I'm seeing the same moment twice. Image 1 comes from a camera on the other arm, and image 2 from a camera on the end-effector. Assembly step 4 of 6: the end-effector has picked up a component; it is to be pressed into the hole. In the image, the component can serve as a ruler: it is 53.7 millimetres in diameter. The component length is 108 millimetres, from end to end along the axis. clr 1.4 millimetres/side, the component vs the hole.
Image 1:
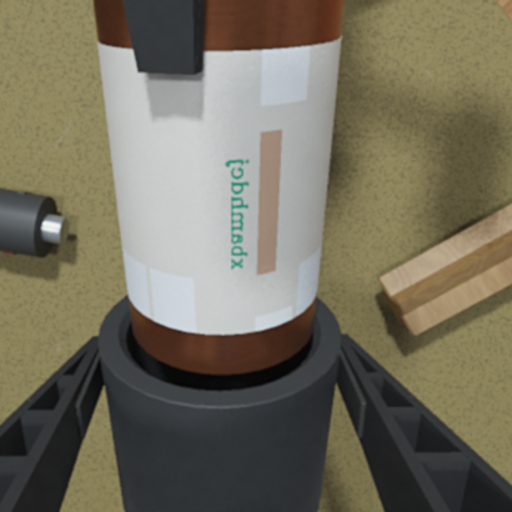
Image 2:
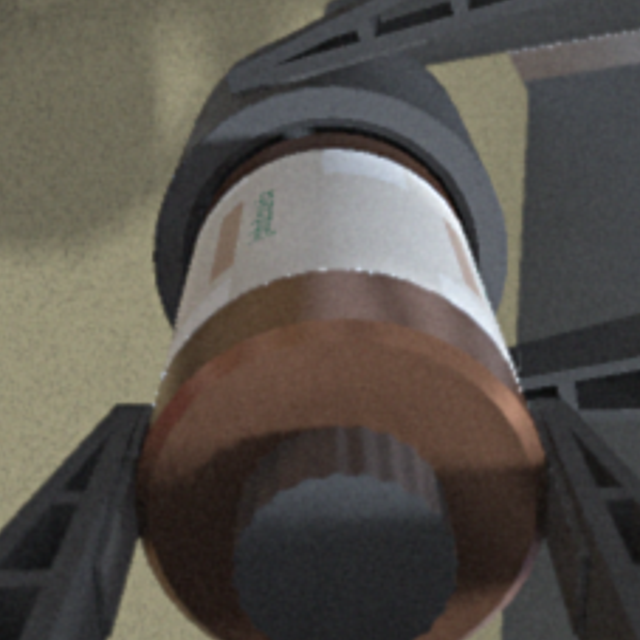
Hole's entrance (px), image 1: [219, 324]
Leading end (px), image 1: [222, 321]
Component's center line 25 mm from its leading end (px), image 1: [221, 246]
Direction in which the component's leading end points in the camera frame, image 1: [0.02, 0.85, 0.52]
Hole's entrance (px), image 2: [330, 264]
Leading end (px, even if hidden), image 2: [330, 261]
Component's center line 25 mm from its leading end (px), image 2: [332, 307]
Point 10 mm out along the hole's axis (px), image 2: [330, 281]
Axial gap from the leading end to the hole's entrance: 1.2 mm
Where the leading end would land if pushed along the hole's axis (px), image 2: [330, 259]
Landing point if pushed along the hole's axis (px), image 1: [222, 325]

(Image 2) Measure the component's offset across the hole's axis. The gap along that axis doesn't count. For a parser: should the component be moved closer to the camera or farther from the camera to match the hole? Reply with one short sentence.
It should be moved farther from the camera.

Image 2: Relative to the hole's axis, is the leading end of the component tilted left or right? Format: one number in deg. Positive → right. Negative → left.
-1
